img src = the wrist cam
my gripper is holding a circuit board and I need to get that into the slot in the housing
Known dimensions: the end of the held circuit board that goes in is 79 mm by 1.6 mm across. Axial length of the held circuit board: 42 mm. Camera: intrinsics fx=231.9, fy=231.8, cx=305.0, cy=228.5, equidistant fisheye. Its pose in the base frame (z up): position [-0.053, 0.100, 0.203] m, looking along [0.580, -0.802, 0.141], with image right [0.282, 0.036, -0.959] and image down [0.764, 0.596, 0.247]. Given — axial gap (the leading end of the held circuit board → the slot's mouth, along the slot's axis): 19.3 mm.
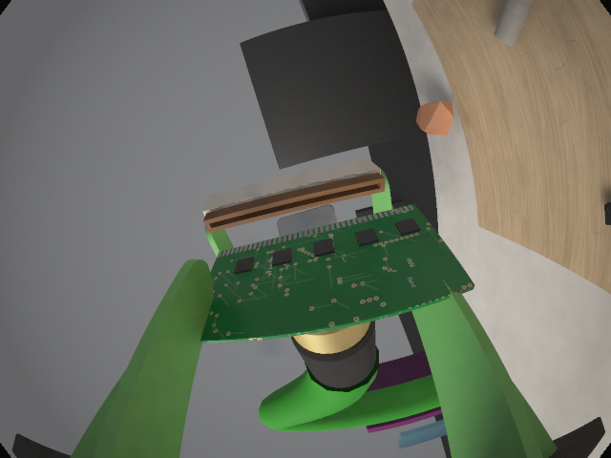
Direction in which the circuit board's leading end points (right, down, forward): [-0.01, -0.55, 0.84]
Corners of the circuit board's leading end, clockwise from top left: [222, 250], [409, 204], [409, 208], [224, 253]

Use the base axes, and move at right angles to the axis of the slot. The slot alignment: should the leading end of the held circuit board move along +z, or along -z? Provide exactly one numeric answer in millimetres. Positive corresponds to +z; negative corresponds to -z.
+4.0

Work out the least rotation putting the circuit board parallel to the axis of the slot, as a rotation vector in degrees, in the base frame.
[-7, 0, -4]

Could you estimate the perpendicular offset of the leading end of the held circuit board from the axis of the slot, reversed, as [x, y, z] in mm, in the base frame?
[-2.0, 0.5, 4.0]
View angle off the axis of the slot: 29.2°

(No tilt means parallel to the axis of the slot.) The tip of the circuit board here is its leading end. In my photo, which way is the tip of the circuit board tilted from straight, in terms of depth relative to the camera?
Away from the camera
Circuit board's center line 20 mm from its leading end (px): [315, 267]

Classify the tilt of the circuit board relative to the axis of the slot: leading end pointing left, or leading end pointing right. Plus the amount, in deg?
Right, 7.3°
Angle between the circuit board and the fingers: 0.0°
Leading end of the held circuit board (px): [312, 230]

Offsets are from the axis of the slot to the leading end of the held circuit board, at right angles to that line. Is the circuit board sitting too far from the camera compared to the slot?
Yes

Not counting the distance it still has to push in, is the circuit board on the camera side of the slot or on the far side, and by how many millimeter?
On the far side, 1.7 mm.

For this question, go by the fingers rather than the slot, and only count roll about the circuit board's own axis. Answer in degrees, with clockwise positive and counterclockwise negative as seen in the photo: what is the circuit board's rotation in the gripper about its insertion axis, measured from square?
-16.3°

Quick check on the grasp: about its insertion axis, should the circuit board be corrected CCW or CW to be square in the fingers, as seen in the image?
CW

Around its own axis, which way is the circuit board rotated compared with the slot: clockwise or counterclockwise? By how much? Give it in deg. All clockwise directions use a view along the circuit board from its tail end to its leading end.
Counterclockwise, 5.5°

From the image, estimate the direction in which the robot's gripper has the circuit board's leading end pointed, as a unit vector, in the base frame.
[0.06, -1.00, 0.00]

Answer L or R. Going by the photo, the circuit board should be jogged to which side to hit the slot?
L

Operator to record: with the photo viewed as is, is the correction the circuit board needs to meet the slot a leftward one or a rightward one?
Leftward
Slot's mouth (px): [295, 204]
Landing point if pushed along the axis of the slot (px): [305, 205]
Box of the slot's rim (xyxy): [210, 183, 378, 227]
